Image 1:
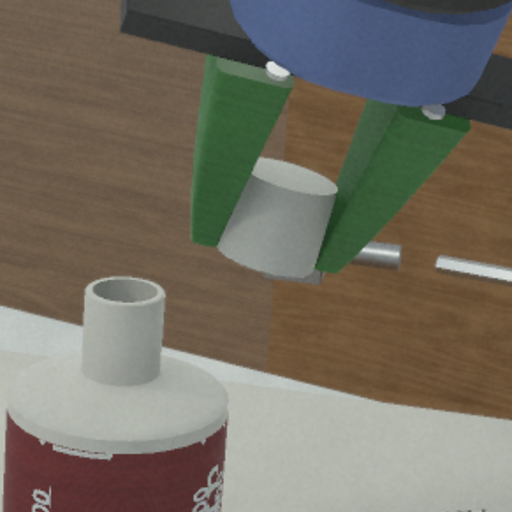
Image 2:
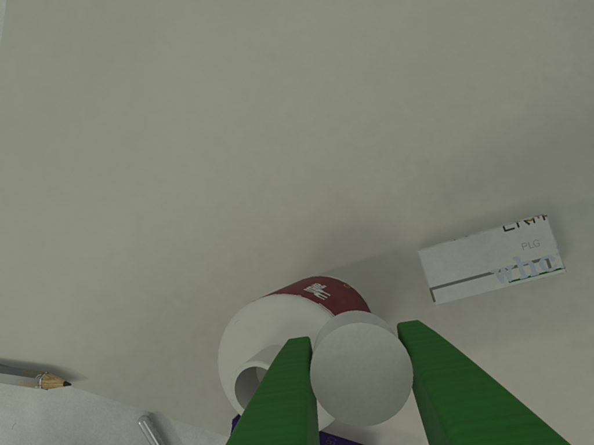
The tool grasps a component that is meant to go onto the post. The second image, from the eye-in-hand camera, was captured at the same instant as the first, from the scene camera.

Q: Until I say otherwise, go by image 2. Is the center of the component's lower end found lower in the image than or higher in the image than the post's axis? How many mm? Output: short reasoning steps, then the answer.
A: Leading end at [356, 353], post at [257, 390]
Gap along the axis ≈ 4.8 mm
Pushed straight on, it lands at [359, 349]
Its miss has a component of 50.8 px up in the image
Scale that way ≈ 3.54 px/mm
Offset = 50.8 / 3.54 = 14.4 mm
Answer: higher, 14.4 mm
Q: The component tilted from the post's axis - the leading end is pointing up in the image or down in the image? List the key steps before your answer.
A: Leading end at [356, 353]
10 mm back along its center line: [358, 363]
If it were straight, that would be at [350, 364]
The difference has a component of 1.9 px up in the image
At about 4.11 px/mm, that's 1.9 / 4.11 = 0.5 mm
Its tail end leans asin(0.5 / 10) = 3° that way, so its leading end points down in the image
Answer: down
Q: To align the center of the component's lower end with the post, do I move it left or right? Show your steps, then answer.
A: Leading end at [356, 353], post at [257, 390]
Gap along the axis ≈ 4.8 mm
Pushed straight on, it lands at [359, 349]
Its miss has a component of 102.4 px right
Scale that way ≈ 3.44 px/mm
Offset = 102.4 / 3.44 = 29.8 mm
Answer: left
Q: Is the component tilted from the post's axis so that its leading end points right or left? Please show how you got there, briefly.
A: Leading end at [356, 353]
10 mm back along its center line: [358, 363]
If it were straight, that would be at [350, 364]
The difference has a component of 8.3 px right
At about 4.11 px/mm, that's 8.3 / 4.11 = 2.0 mm
Its tail end leans asin(2.0 / 10) = 12° that way, so its leading end points left
Answer: left
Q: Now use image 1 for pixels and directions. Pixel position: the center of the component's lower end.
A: [264, 257]
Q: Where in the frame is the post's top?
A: [125, 290]
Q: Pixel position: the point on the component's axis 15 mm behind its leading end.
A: [283, 196]
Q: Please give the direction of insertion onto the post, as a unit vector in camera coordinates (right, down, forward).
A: [-0.10, 0.95, 0.29]
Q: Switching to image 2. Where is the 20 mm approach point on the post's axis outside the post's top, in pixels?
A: [228, 418]
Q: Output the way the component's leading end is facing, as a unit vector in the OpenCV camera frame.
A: [0.07, 0.05, 1.00]
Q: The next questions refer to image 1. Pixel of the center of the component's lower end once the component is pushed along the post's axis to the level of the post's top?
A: [263, 277]
